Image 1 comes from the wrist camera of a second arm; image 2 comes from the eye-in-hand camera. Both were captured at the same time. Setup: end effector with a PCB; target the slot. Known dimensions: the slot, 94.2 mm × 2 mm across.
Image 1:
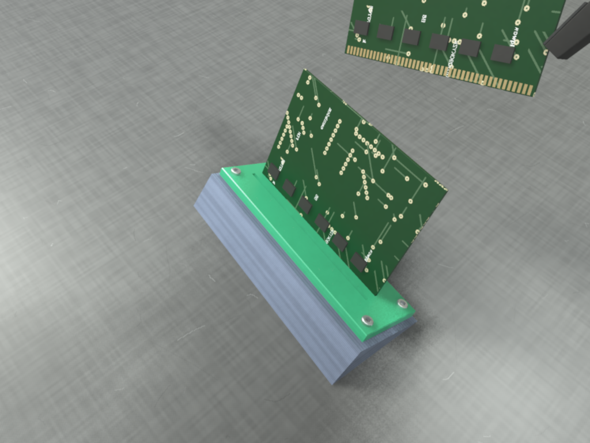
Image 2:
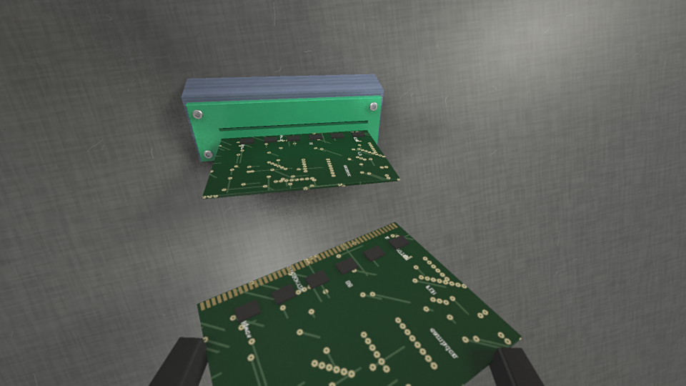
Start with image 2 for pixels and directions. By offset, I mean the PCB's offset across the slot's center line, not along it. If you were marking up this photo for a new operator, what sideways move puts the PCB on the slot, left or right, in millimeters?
Right, 4 mm
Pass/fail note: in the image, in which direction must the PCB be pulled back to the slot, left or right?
Right
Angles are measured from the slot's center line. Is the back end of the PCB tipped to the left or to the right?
right
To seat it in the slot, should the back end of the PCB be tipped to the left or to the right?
left
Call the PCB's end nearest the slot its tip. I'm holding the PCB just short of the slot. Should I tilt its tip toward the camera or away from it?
Away from the camera.
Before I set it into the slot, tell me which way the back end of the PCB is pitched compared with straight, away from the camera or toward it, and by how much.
Away from the camera by 2°
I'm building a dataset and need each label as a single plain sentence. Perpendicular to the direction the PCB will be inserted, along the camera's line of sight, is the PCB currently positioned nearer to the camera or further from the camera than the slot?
It is positioned further from the camera.
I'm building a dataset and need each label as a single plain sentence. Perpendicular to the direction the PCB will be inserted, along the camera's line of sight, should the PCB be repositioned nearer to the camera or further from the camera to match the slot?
It should be repositioned nearer to the camera.
